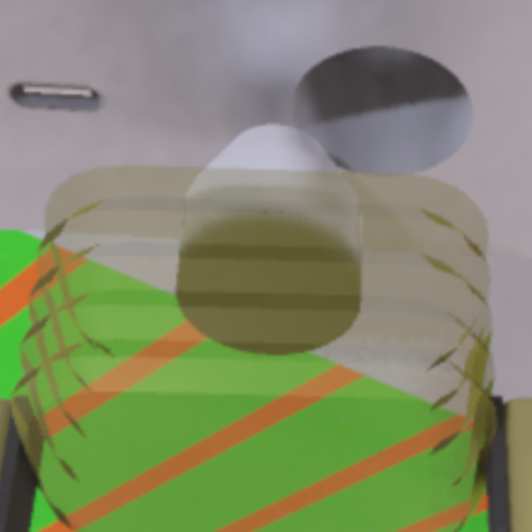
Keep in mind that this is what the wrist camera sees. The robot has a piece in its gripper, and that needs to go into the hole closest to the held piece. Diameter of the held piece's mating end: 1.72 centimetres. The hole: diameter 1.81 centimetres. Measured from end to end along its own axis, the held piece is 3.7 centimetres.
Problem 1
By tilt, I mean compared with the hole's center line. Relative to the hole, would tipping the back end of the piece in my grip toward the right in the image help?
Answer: No

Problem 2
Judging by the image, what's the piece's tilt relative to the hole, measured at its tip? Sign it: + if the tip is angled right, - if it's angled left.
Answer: -1.8°

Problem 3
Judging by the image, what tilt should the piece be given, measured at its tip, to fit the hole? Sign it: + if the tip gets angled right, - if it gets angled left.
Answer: 1.8°

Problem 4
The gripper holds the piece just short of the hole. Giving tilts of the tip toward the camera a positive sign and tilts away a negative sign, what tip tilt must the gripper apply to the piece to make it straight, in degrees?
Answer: +3.6°

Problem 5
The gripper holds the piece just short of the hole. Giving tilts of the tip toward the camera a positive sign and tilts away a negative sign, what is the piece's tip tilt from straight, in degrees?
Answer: -3.6°

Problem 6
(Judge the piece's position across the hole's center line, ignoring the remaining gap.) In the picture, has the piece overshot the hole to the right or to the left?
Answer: It has overshot to the left.

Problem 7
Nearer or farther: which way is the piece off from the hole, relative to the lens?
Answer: Farther

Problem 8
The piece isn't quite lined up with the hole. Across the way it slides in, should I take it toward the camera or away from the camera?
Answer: toward
